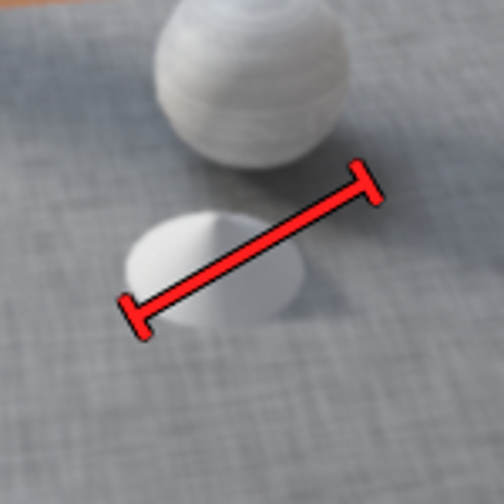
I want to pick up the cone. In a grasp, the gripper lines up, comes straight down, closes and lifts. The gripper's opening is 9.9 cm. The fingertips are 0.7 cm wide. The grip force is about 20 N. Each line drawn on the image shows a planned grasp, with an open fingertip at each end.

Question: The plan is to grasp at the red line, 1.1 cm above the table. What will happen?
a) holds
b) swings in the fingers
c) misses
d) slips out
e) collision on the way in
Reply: d
